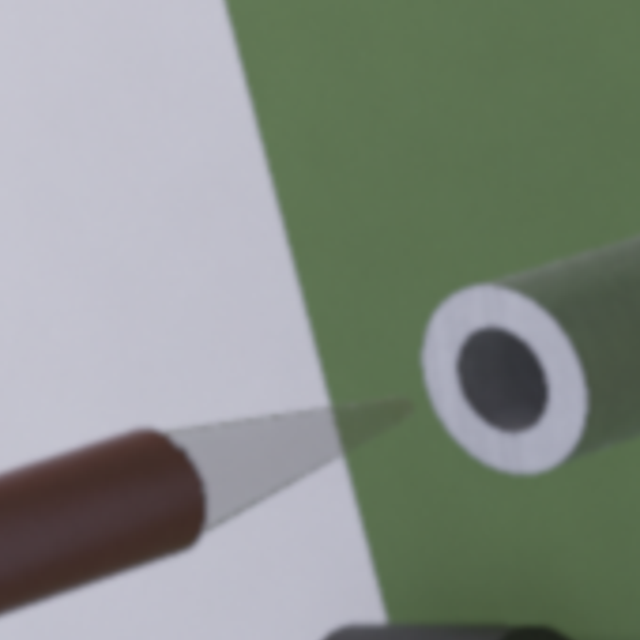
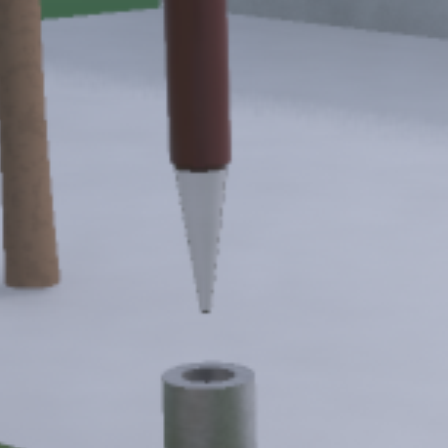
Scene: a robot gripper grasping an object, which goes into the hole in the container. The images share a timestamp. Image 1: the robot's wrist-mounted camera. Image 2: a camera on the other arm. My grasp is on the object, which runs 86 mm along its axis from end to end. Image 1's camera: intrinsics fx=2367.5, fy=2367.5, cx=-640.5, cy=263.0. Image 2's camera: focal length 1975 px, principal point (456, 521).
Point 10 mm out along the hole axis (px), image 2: (206, 312)

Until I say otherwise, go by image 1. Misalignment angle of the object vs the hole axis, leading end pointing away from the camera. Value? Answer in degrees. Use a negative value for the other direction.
-1
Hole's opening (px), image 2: (208, 375)
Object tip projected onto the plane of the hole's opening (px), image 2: (207, 376)
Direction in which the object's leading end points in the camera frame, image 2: [-0.01, 0.94, 0.34]
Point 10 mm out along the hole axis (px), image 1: (403, 412)
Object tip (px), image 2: (205, 312)
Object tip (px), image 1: (405, 406)
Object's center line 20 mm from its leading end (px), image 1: (194, 478)
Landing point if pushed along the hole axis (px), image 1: (507, 373)
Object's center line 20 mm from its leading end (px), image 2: (201, 182)
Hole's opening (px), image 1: (501, 380)

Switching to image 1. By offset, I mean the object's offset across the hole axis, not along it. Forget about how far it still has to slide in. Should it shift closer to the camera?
No

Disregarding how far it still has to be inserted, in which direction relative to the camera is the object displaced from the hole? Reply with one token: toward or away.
toward
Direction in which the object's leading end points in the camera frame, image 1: [0.90, -0.23, 0.36]
